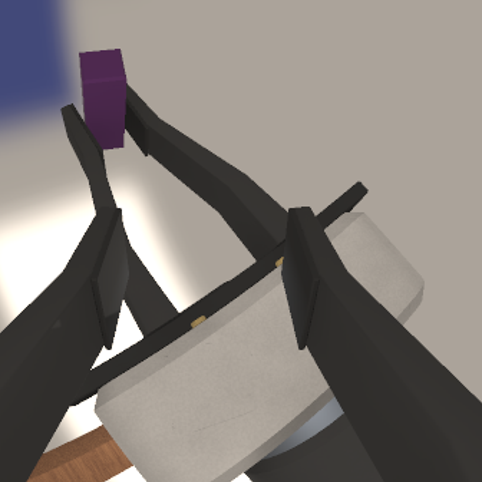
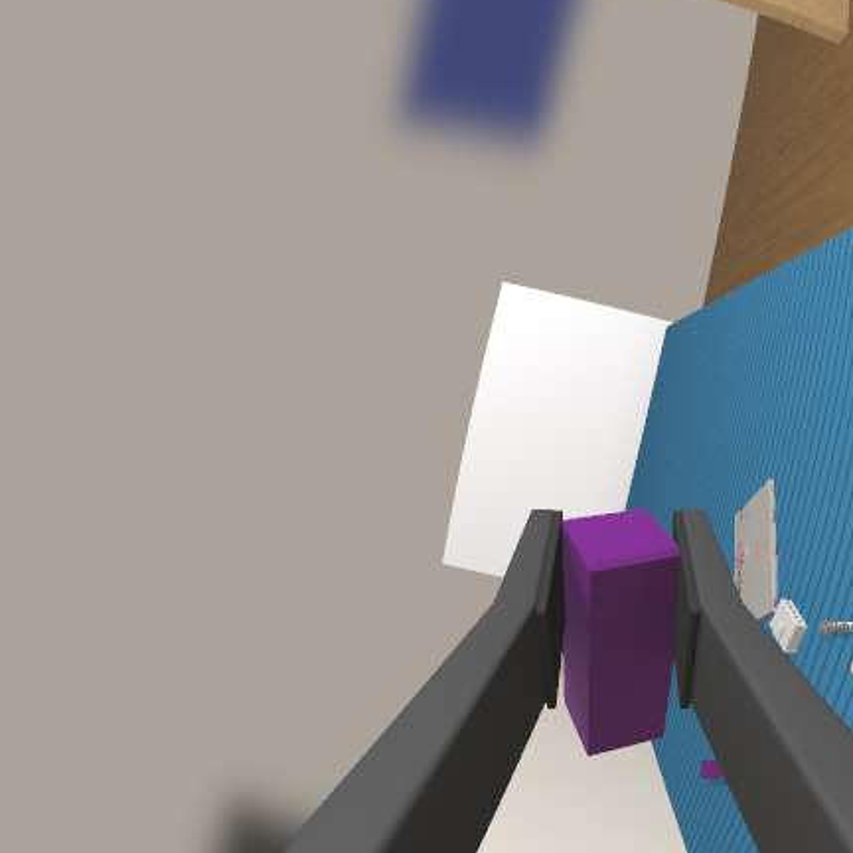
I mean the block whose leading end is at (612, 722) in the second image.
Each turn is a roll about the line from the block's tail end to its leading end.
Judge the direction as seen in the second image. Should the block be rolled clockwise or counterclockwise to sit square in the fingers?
clockwise
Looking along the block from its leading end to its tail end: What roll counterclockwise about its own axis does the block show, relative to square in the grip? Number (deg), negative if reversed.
-21
